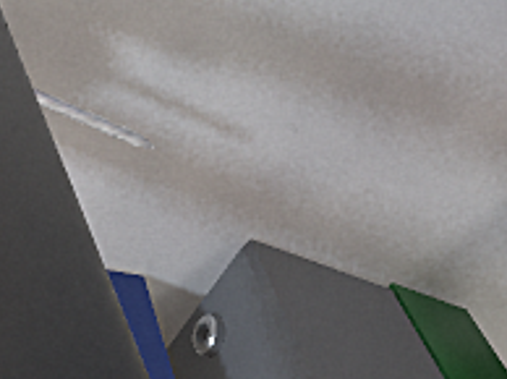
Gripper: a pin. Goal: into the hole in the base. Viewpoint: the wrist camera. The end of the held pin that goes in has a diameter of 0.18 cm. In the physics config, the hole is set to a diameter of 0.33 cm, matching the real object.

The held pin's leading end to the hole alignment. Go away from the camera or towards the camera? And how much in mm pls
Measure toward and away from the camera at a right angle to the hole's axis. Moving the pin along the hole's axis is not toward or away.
away, 17.7 mm

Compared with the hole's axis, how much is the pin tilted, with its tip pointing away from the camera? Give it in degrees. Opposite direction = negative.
2
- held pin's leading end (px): (154, 147)
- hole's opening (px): (202, 333)
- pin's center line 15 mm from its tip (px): (55, 103)
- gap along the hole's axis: 24.9 mm
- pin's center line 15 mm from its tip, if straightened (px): (52, 108)
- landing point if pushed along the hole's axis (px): (316, 207)
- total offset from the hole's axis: 28.4 mm
